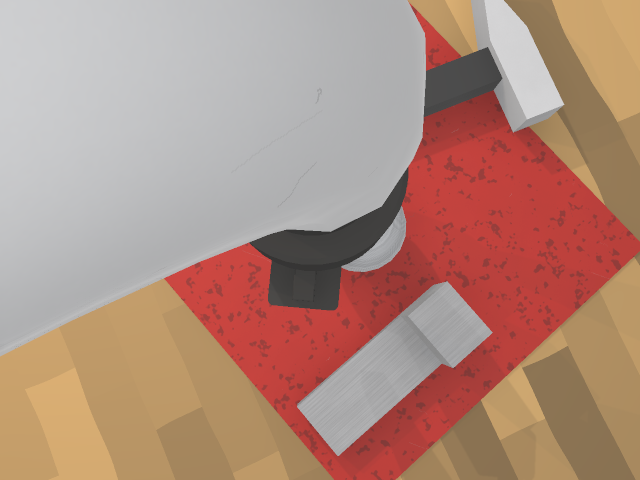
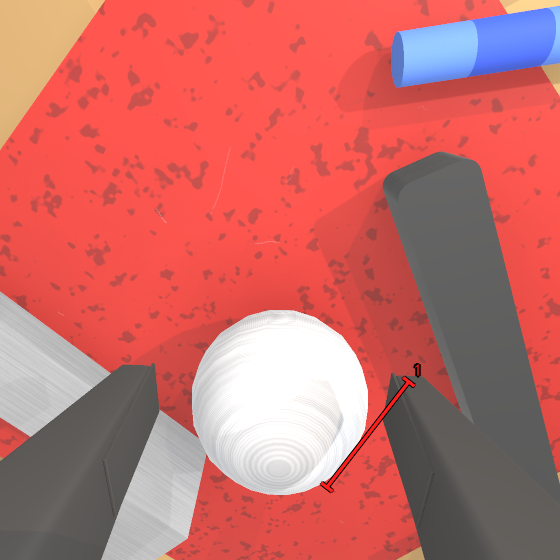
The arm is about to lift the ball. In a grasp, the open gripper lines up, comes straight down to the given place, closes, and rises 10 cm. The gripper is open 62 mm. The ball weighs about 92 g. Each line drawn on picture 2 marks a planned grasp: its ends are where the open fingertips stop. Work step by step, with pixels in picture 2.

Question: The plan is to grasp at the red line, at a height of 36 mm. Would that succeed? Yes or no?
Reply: Open fingertips: (326, 487) and (408, 381)
Way in: clear.
The fingers overlap it by 10 mm from their tips.
They meet a corner or a slope.
That's too steep for friction to hold.
Answer: No
